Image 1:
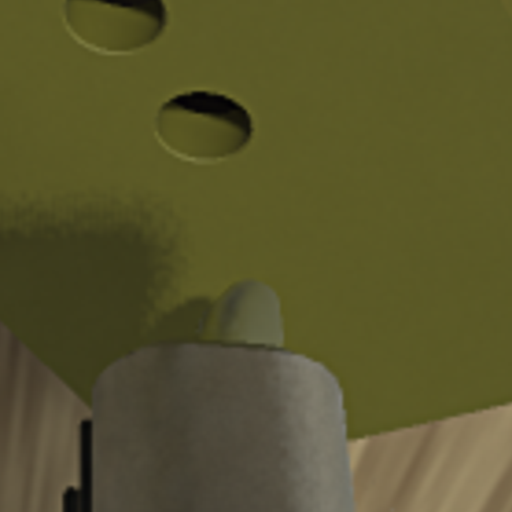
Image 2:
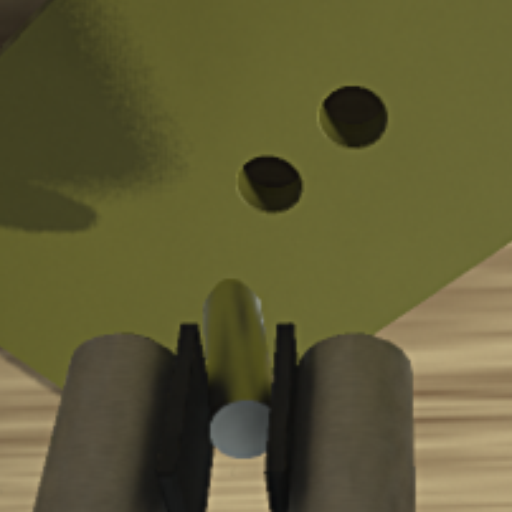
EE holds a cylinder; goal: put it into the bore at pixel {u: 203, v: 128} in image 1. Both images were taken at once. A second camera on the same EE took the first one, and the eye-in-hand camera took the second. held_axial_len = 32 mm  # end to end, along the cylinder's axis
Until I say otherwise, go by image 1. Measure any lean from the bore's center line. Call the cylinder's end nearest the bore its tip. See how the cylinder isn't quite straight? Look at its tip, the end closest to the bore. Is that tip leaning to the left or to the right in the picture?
Right
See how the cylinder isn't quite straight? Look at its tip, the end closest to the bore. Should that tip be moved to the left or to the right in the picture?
Left
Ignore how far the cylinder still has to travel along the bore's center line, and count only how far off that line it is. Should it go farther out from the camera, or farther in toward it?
Farther in toward the camera, 5.1 mm.
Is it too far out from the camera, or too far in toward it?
Too far out from the camera, 5.1 mm.
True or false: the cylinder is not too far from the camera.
False
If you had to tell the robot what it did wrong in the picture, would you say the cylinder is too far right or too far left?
I'd say it's too far right.
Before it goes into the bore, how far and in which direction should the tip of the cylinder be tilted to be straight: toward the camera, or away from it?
11° toward the camera
